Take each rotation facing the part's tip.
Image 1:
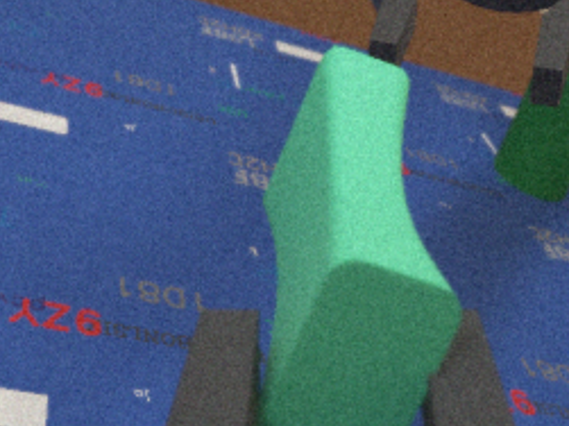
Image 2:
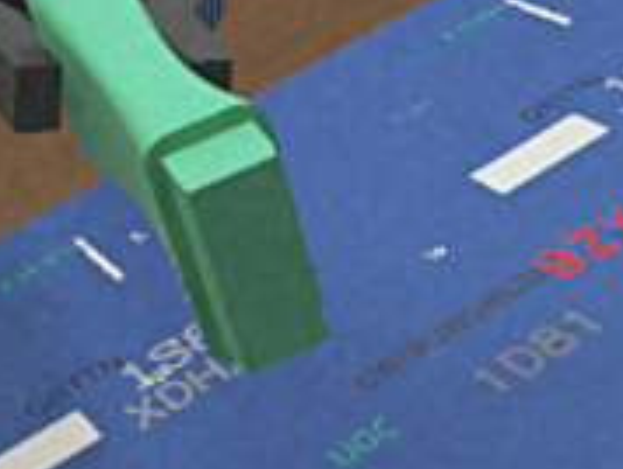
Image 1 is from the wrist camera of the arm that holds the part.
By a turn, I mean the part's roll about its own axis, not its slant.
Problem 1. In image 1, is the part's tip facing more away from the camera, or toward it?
away

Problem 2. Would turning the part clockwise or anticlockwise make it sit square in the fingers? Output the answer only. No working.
clockwise
